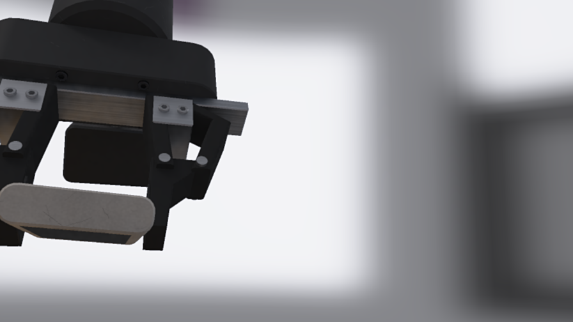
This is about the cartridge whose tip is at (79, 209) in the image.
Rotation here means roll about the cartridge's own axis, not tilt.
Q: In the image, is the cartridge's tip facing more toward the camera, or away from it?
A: Toward
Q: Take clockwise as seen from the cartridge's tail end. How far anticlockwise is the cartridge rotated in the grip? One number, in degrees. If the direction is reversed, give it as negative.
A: 2.6
